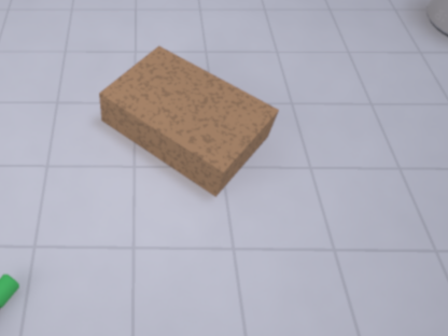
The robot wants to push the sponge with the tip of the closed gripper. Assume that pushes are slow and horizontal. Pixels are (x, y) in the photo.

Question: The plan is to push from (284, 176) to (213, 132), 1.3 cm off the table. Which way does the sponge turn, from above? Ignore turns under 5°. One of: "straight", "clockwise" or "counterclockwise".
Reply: straight
